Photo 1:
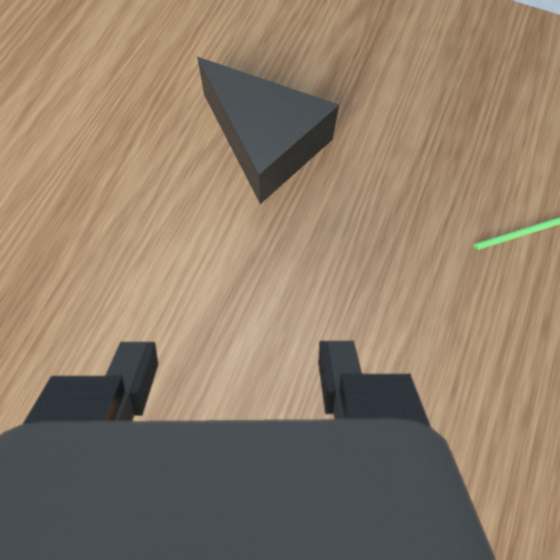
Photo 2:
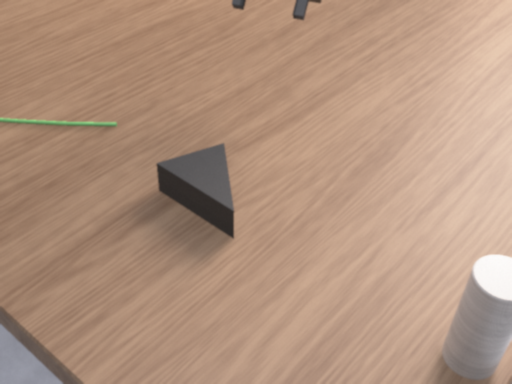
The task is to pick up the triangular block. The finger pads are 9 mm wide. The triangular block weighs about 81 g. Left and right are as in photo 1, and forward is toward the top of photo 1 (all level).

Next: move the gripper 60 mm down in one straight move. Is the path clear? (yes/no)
yes

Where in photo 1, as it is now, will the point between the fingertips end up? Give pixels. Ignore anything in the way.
(246, 383)

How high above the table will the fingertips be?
49 mm

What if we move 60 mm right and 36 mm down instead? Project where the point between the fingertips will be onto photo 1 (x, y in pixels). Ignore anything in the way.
(401, 373)

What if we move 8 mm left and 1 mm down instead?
(214, 352)

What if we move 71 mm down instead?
(248, 387)

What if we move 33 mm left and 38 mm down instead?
(158, 373)
